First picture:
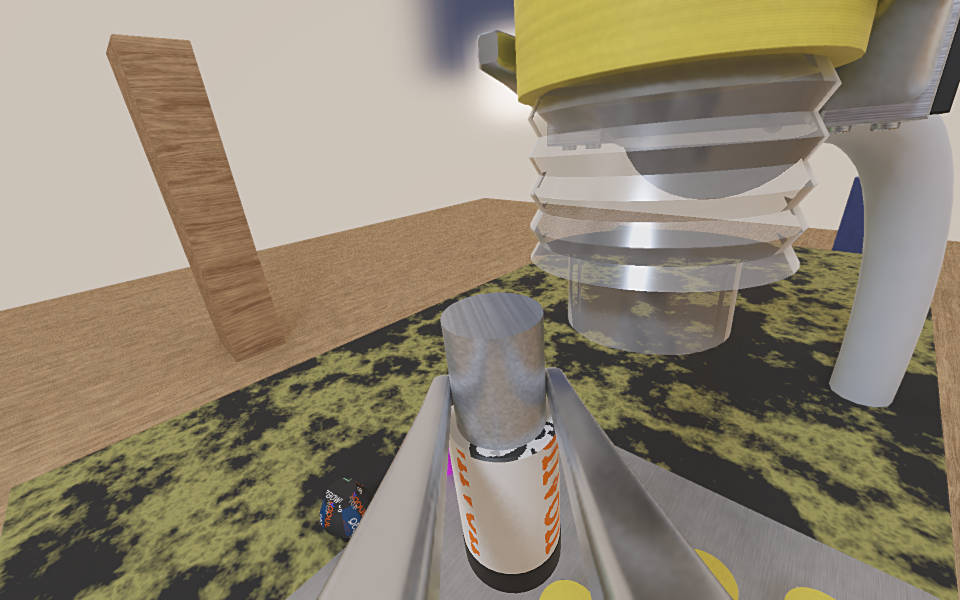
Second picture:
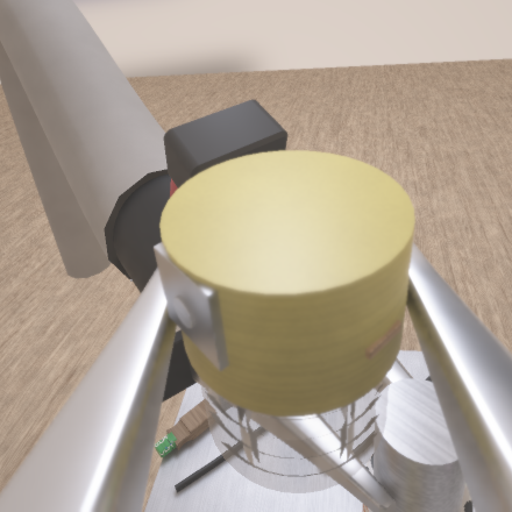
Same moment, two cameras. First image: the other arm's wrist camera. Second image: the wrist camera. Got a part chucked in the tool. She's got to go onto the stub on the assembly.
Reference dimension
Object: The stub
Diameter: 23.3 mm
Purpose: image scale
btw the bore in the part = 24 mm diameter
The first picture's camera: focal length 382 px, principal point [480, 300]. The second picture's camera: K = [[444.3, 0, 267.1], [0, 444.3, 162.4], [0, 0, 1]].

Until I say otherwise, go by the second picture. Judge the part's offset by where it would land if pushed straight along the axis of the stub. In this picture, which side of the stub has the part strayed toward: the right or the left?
It has strayed toward the left.
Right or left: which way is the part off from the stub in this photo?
It's off to the left.
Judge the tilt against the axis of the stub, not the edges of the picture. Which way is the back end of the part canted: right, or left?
It's canted right.
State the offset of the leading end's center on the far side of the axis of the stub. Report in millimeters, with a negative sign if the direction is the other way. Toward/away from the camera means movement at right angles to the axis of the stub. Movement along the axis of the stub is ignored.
-9.3
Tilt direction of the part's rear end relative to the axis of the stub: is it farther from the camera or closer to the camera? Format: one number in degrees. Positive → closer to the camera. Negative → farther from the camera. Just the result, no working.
3.4
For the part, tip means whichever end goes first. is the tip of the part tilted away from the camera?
yes
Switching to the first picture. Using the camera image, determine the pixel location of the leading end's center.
[643, 319]
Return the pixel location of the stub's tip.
[491, 313]
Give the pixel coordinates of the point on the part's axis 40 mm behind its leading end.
[664, 75]
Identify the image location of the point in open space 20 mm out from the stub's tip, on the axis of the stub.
[483, 226]
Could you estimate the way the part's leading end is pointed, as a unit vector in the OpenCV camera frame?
[0.07, 0.93, 0.35]
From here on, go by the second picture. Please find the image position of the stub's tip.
[422, 417]
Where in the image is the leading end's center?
[297, 428]
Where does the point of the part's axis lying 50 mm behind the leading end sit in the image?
[288, 269]
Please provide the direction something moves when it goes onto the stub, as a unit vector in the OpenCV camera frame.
[0.08, 0.91, 0.40]
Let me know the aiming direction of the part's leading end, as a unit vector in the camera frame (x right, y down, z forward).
[0.06, 0.89, 0.46]
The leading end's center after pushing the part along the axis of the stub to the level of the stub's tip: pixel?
[297, 436]
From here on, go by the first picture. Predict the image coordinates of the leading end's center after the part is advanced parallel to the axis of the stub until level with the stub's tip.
[642, 334]
